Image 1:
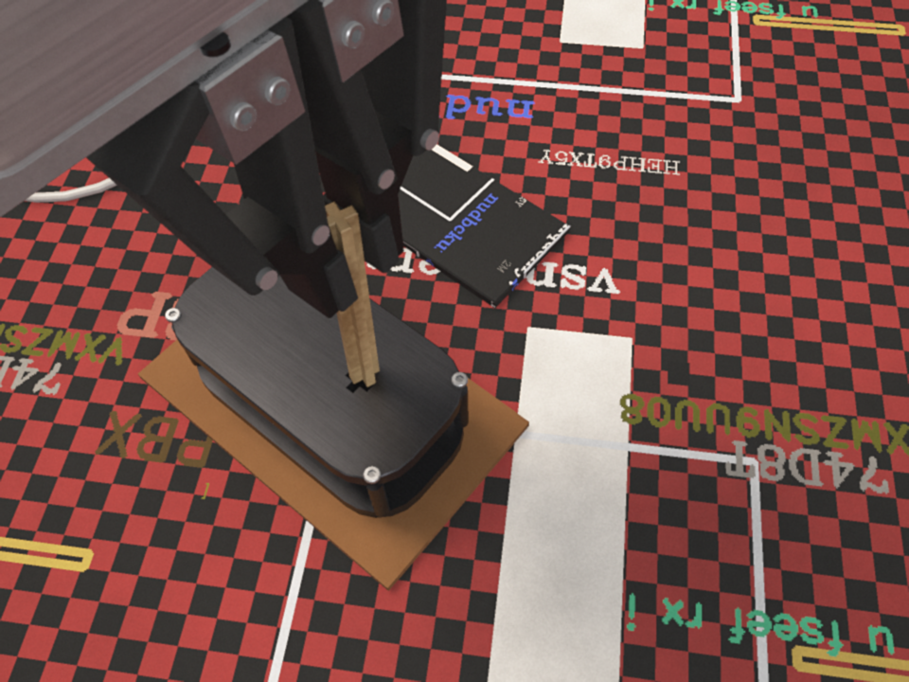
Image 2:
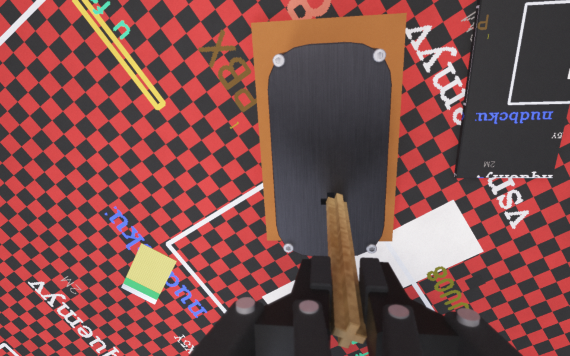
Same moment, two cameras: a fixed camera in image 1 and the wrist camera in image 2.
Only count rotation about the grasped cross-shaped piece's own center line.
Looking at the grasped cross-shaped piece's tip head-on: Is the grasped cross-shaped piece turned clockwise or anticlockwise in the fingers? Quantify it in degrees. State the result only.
Anticlockwise, 18°

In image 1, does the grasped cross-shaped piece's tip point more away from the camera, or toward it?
Away

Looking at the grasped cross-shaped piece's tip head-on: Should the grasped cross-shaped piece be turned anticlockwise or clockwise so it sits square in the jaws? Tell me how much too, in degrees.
Clockwise, 18°

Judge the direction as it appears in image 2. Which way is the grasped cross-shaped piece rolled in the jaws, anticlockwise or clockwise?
Clockwise

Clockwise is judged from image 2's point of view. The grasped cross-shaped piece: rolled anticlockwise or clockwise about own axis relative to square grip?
Clockwise
